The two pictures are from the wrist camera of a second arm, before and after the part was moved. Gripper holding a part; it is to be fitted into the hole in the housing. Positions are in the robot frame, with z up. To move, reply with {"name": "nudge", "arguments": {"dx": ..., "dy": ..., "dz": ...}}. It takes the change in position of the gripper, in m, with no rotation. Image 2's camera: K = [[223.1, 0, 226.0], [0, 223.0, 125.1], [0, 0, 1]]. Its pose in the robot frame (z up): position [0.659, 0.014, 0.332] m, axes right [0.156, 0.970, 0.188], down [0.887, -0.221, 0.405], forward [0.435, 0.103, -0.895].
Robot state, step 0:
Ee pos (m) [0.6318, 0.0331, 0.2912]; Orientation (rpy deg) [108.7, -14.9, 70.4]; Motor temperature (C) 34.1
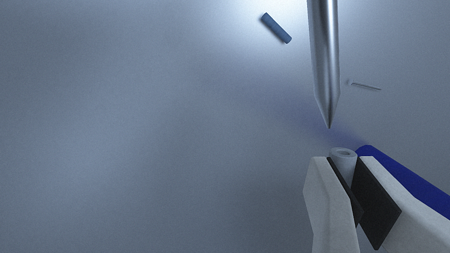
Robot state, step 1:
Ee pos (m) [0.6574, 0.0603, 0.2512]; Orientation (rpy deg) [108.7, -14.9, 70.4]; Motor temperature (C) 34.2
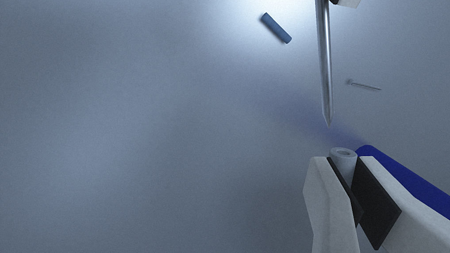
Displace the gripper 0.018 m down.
{"name": "nudge", "arguments": {"dx": 0.0000, "dy": 0.0000, "dz": -0.0180}}
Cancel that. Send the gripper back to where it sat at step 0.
{"name": "nudge", "arguments": {"dx": -0.0256, "dy": -0.0272, "dz": 0.0400}}
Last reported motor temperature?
34.2 C
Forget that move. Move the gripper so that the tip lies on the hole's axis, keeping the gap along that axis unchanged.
{"name": "nudge", "arguments": {"dx": 0.0005, "dy": 0.0048, "dz": 0.0044}}
